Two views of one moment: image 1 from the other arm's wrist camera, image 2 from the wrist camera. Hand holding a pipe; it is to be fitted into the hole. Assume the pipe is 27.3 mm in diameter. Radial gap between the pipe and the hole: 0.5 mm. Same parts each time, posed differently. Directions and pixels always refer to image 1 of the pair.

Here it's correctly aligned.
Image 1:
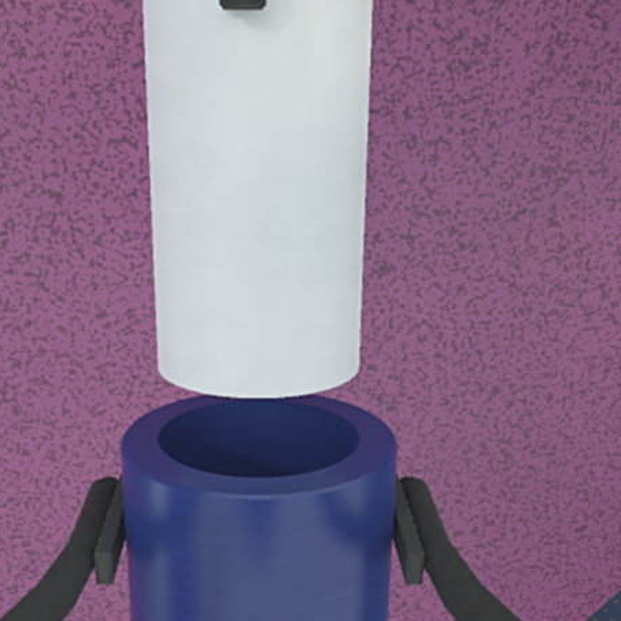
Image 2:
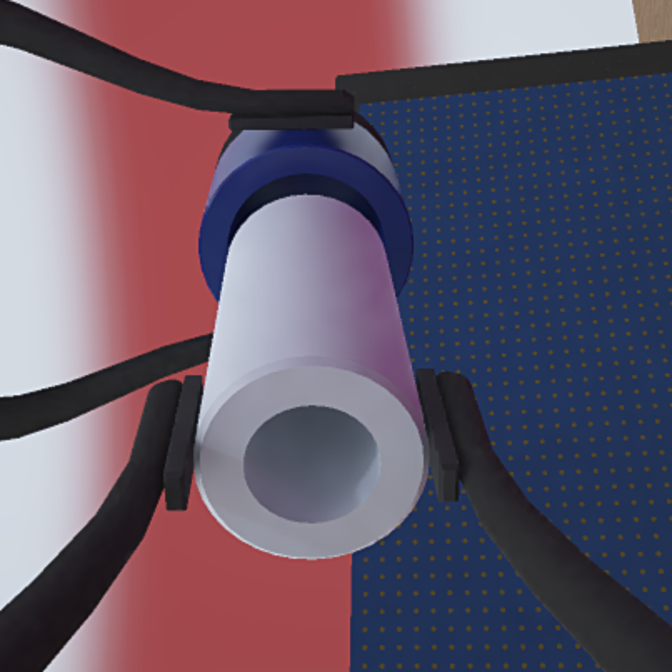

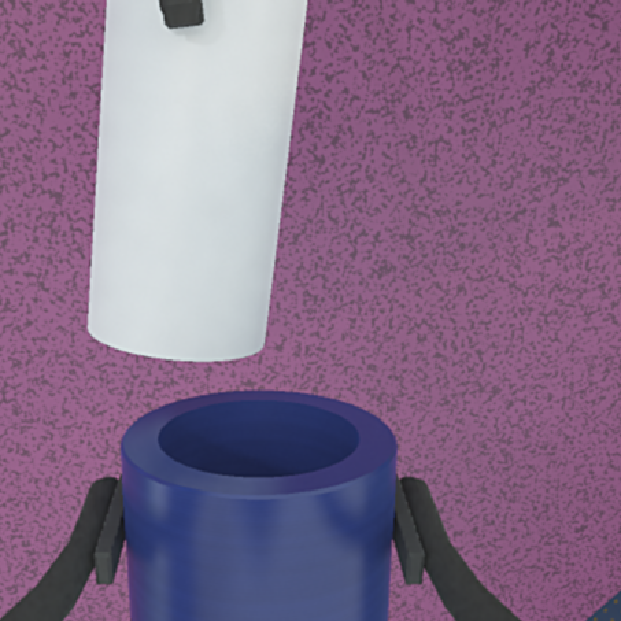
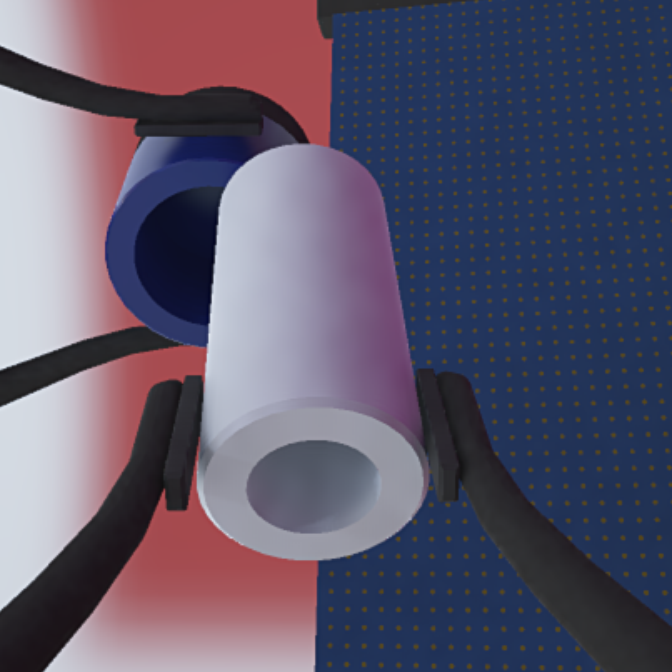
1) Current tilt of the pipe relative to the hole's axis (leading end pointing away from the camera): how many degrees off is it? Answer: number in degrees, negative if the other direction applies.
0
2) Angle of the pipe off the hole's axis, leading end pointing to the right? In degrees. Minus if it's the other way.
-7
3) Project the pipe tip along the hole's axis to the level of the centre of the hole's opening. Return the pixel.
(179, 396)
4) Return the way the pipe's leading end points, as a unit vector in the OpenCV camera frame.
[-0.11, 0.95, 0.30]
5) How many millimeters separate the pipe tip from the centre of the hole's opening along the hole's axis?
10.3 mm

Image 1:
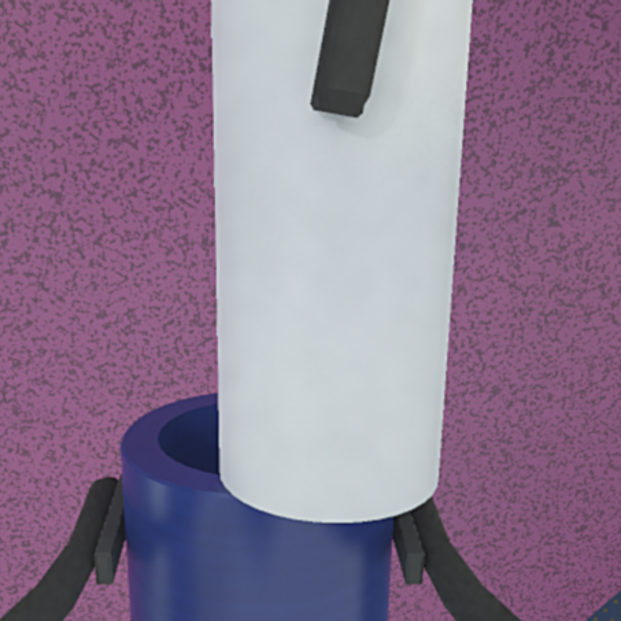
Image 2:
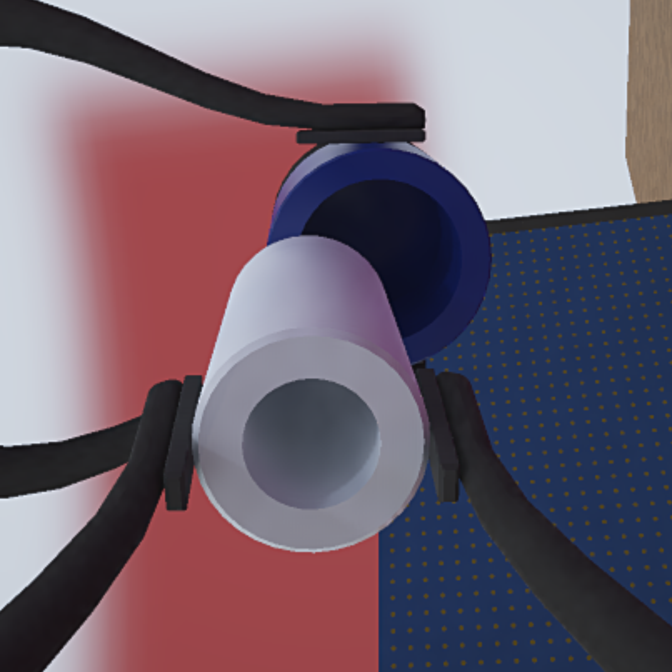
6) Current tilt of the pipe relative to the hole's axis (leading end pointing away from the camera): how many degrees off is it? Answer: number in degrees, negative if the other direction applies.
0
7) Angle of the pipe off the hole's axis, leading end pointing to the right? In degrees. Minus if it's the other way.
0
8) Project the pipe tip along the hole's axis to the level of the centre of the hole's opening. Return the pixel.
(327, 471)
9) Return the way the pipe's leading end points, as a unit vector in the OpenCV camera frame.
[0.01, 0.95, 0.31]
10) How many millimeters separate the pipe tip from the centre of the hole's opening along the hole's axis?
0.2 mm

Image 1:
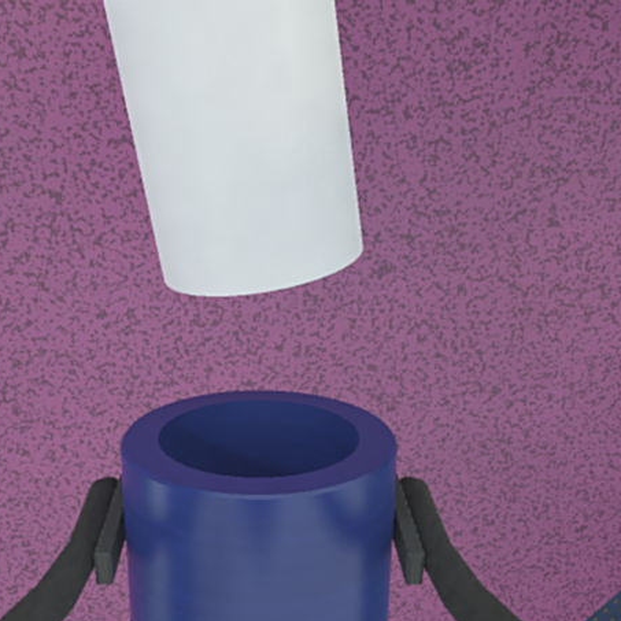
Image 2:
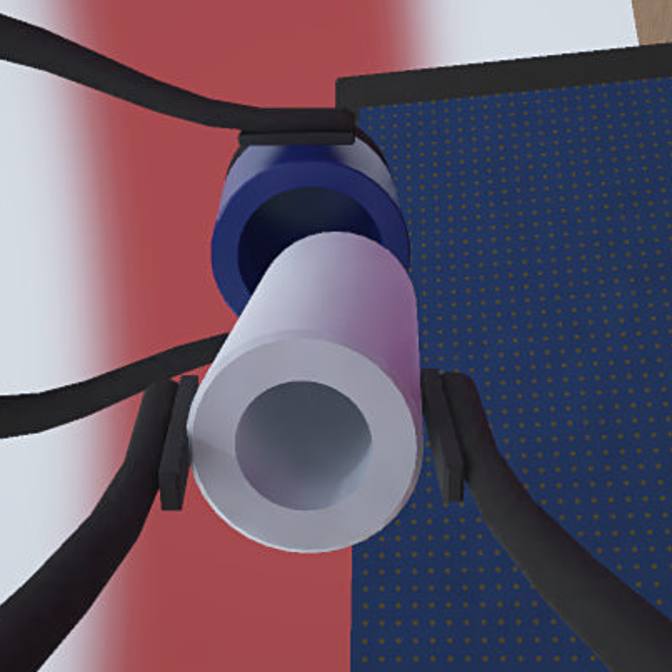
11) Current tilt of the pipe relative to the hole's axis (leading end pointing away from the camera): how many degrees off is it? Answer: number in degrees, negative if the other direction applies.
6
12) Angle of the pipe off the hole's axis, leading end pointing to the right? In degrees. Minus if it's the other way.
9
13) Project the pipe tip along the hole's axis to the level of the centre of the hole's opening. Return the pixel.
(262, 423)
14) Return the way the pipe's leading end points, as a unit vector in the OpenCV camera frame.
[0.17, 0.90, 0.39]
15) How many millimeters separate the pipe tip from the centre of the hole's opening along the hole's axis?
23.9 mm
